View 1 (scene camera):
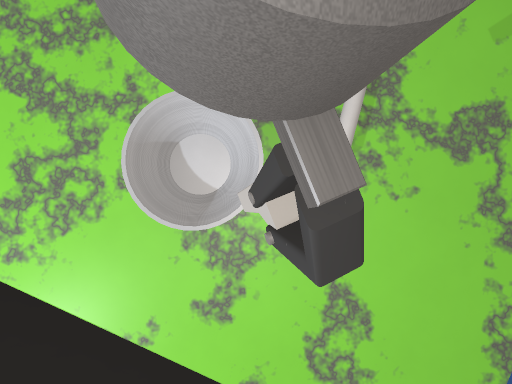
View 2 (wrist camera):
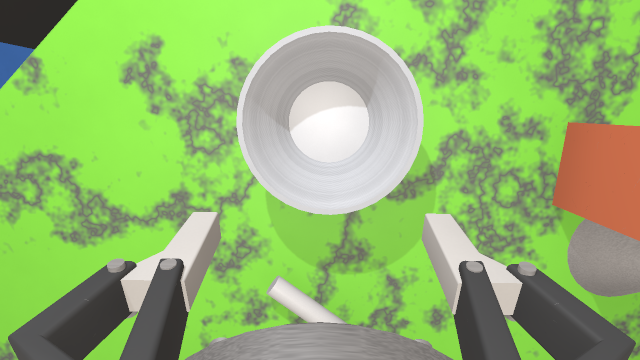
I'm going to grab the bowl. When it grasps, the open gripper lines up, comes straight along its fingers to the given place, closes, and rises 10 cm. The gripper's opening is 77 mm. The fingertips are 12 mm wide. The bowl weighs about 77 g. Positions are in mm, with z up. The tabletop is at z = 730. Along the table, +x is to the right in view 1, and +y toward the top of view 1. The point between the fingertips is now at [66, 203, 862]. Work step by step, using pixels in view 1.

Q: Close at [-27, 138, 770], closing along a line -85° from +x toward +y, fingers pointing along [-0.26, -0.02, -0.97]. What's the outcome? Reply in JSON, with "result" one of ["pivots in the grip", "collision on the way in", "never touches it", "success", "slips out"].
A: Open fingertips: [110, 181] and [117, 278]
Their height above the table: 40 mm
Way in: clear.
Between the pads: nothing. They close 8 mm to the side of it.
Answer: {"result": "never touches it"}
